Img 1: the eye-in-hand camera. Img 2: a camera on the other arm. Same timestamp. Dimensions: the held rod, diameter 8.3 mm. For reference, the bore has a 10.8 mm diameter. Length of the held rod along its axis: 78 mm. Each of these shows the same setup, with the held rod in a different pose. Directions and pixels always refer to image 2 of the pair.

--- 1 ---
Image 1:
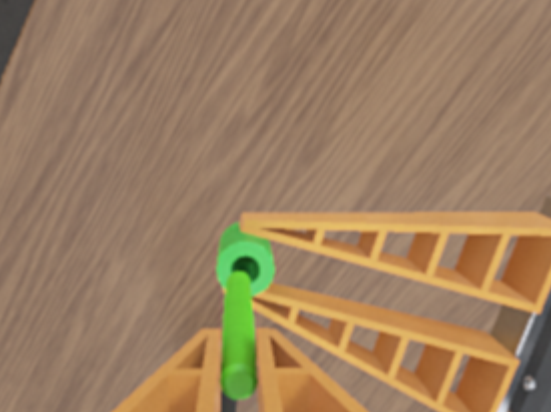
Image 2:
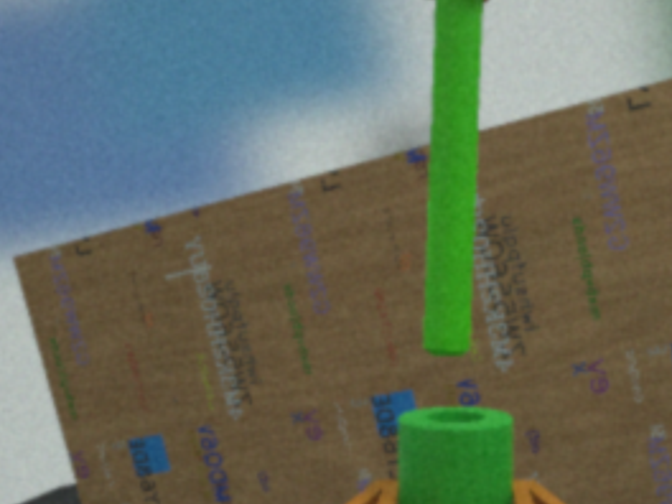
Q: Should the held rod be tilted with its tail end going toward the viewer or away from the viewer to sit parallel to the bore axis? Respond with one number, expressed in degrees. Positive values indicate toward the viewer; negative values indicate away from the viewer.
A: 0

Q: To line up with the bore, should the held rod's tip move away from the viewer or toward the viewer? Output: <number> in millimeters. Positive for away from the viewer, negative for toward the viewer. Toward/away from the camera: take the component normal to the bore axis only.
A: -2
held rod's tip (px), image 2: (446, 354)
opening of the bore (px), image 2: (455, 416)

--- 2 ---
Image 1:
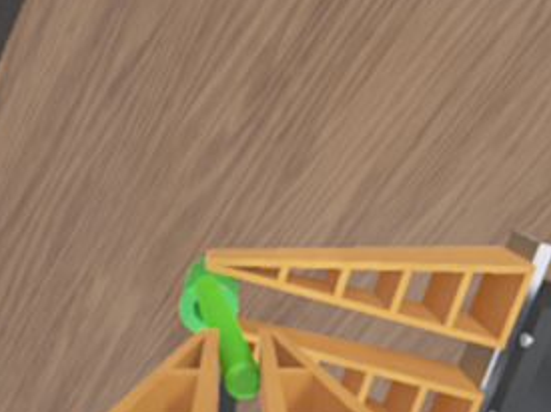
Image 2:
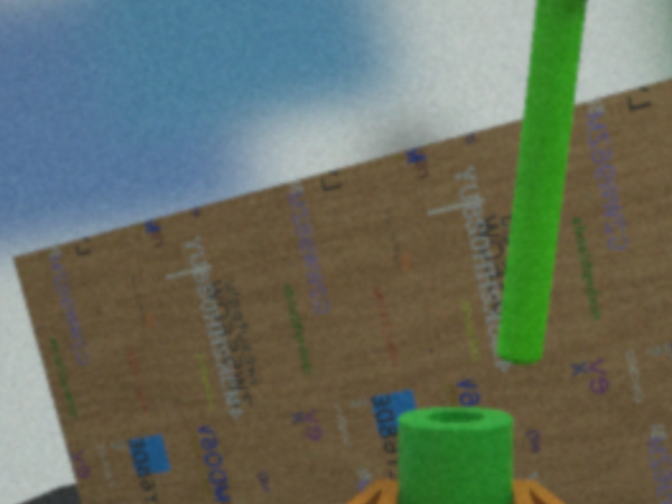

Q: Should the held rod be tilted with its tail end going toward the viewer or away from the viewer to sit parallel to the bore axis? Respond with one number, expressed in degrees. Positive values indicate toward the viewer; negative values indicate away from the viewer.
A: -7

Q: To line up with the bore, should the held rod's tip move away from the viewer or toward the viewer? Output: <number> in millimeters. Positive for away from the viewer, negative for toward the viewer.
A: -4
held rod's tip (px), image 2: (518, 360)
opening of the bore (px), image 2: (455, 416)

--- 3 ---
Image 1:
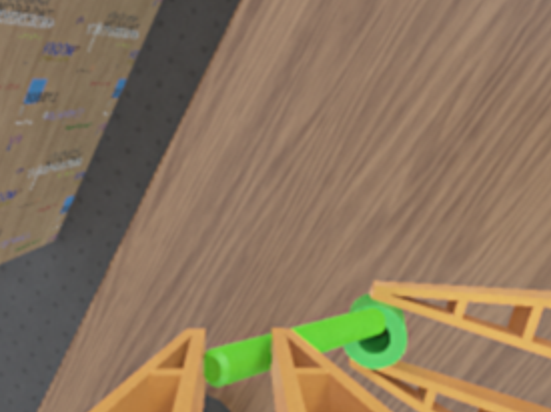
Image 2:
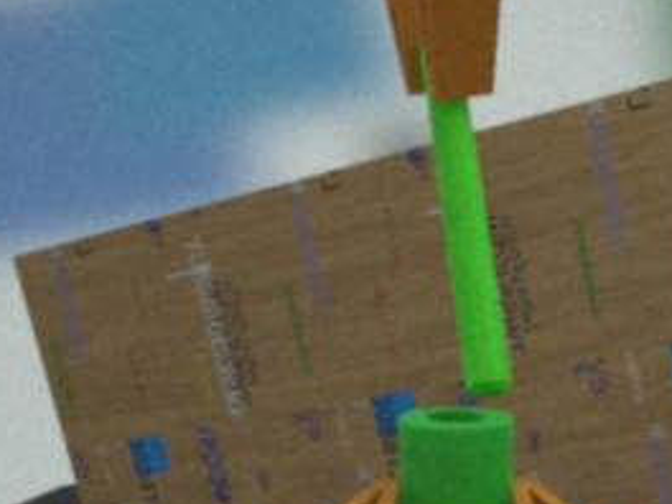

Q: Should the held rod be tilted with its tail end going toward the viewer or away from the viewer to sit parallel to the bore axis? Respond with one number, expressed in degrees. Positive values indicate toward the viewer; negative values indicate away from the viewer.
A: +24

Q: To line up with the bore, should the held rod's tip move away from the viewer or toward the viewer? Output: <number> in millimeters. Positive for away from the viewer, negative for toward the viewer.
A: -1
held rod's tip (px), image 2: (490, 394)
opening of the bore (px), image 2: (455, 416)

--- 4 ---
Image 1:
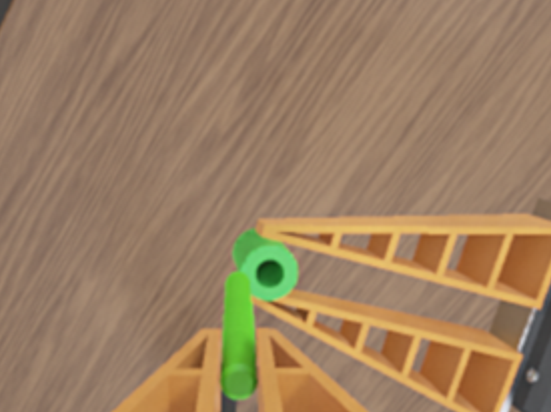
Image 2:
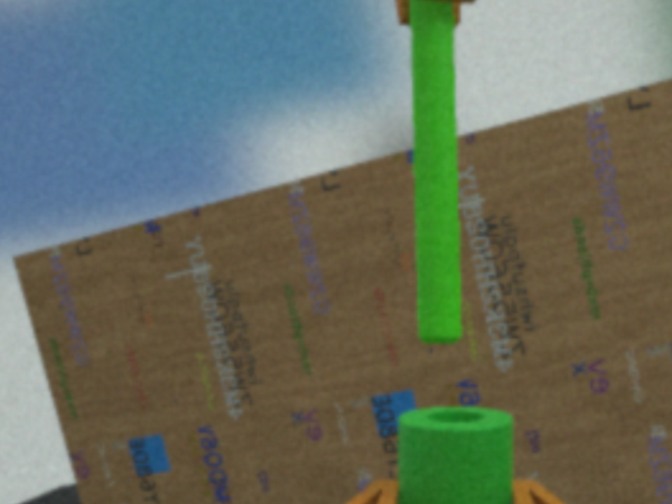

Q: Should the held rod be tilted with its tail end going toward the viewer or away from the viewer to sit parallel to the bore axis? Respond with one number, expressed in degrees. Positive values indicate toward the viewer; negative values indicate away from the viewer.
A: +6

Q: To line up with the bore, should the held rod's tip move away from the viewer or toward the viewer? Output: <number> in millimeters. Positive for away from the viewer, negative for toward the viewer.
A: -12
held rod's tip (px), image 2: (440, 343)
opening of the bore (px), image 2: (455, 416)

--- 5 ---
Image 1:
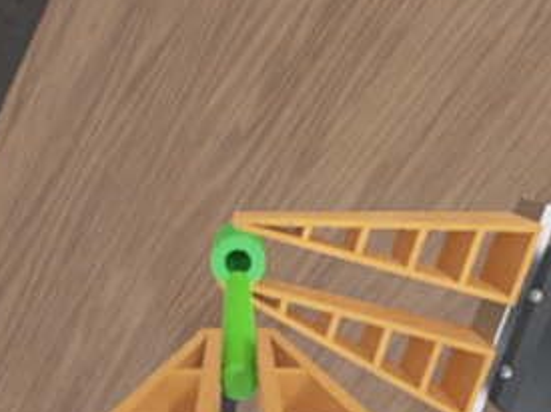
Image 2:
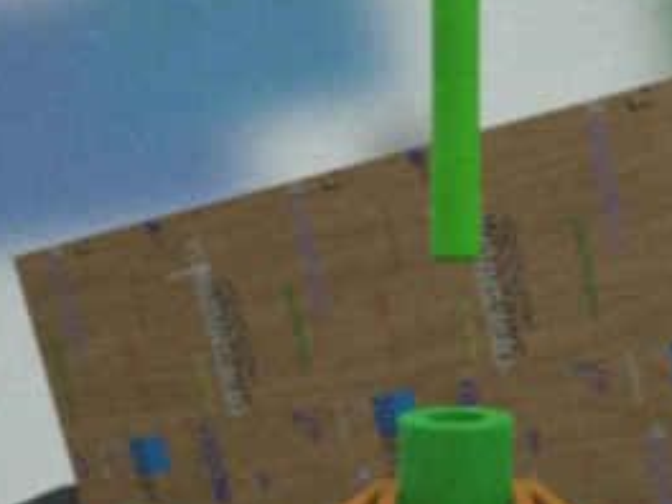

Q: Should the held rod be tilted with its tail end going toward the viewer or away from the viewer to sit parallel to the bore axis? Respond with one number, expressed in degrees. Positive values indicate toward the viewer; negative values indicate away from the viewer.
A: 0

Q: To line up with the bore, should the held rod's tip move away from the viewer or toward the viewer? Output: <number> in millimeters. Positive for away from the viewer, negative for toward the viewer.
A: 0
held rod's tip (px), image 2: (455, 262)
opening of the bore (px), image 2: (455, 416)
